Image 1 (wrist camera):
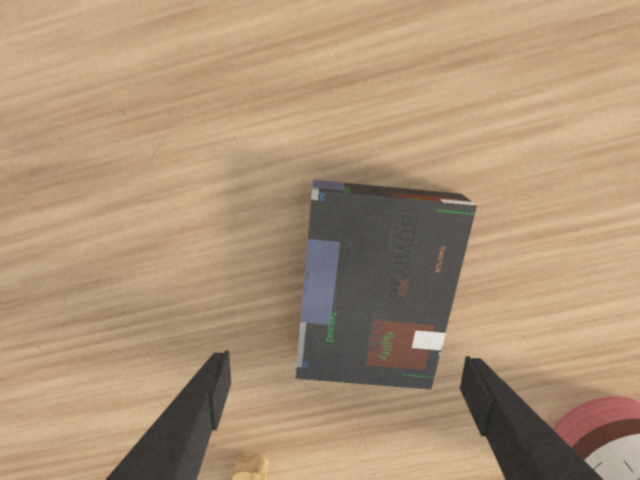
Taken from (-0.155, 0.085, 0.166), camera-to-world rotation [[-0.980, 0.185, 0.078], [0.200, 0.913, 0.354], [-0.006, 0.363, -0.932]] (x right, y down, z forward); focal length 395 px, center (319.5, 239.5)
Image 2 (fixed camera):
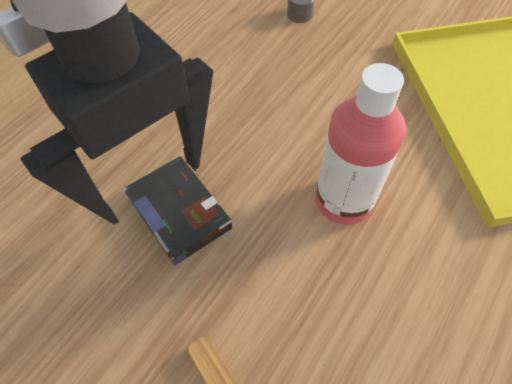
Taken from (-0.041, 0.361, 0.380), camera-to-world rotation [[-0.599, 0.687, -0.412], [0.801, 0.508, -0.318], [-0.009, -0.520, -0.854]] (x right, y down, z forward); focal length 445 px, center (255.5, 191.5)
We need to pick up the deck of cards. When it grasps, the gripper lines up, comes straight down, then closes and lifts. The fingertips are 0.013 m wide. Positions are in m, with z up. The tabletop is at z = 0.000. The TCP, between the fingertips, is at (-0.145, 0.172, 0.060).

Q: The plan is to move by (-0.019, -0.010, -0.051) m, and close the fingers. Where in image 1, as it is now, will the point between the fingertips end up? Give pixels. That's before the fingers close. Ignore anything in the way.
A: (378, 266)

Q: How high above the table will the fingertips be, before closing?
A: 0.009 m

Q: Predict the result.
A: It's held firmly, and lifts cleanly.

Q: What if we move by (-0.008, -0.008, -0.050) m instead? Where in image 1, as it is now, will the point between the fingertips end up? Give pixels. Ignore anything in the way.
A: (354, 276)

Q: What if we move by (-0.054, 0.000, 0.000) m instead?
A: (512, 342)

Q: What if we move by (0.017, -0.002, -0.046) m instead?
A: (301, 302)
